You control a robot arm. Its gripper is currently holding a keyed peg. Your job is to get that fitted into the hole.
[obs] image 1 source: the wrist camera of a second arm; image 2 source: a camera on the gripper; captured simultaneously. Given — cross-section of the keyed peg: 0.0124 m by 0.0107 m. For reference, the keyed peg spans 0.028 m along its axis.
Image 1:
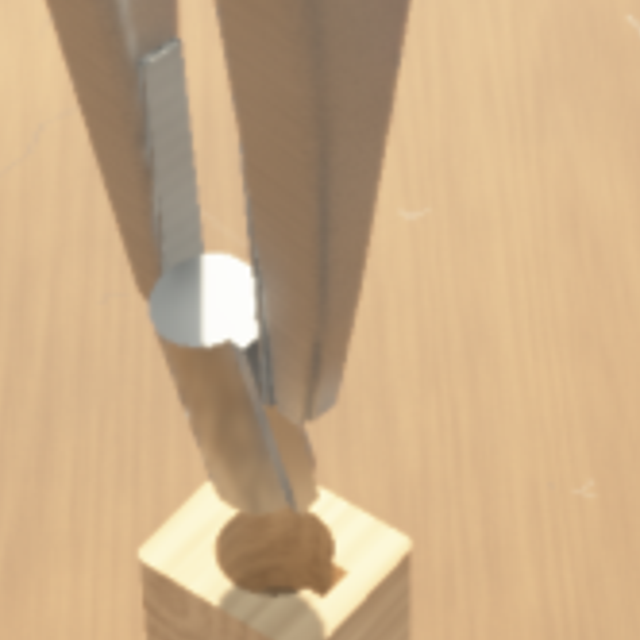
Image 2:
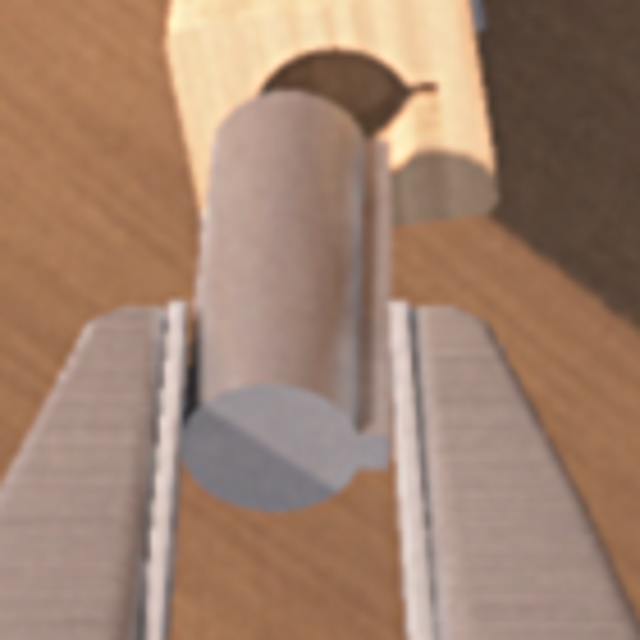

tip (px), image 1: (262, 468)
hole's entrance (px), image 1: (274, 548)
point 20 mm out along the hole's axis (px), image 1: (268, 411)
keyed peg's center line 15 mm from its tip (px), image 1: (231, 379)
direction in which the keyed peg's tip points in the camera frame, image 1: [0.22, 0.70, 0.68]
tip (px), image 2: (288, 152)
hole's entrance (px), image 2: (334, 123)
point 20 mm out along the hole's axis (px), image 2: (337, 263)
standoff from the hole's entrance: 7.9 mm
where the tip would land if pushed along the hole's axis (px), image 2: (289, 102)
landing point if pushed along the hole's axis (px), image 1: (265, 521)
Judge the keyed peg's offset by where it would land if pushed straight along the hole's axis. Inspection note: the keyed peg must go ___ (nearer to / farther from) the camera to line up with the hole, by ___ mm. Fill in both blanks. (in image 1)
Nearer to, 3.6 mm
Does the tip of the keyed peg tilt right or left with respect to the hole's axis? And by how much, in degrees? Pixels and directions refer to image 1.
10.0 degrees right
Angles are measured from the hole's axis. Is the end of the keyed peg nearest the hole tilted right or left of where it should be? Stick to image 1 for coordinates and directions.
right
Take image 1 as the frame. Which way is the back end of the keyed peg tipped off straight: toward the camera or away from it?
The back end is tipped toward the camera.
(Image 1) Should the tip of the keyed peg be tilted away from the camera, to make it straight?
No
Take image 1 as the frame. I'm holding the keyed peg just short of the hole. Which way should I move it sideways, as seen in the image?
Right.
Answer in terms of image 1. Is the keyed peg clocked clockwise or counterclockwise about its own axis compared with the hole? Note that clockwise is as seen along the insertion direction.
clockwise
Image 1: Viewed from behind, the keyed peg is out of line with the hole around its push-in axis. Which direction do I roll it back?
Counterclockwise
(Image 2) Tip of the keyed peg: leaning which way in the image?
Right
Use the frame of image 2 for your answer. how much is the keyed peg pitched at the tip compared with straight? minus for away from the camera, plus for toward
+11.7°
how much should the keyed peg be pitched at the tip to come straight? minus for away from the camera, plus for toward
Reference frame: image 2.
-11.7°
